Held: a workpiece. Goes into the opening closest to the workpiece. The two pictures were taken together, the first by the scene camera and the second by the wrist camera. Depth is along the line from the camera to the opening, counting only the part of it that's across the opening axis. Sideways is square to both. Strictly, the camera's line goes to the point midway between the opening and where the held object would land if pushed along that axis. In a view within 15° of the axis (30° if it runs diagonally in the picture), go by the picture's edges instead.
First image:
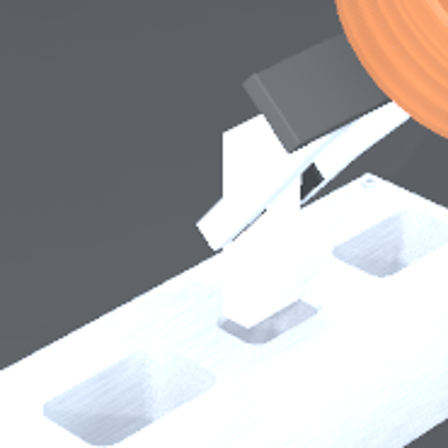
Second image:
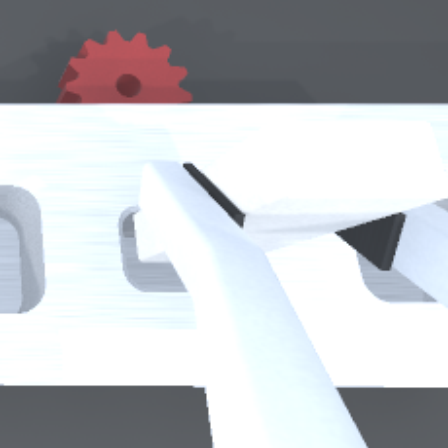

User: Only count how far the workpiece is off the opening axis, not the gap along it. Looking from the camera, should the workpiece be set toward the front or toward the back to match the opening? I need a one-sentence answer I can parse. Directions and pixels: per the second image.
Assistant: It should be set toward the back.
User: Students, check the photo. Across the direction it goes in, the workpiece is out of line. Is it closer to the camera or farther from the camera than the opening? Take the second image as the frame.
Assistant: Closer
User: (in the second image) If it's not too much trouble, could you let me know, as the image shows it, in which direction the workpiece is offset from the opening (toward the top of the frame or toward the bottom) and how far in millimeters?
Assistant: Toward the top of the frame, 2.4 mm
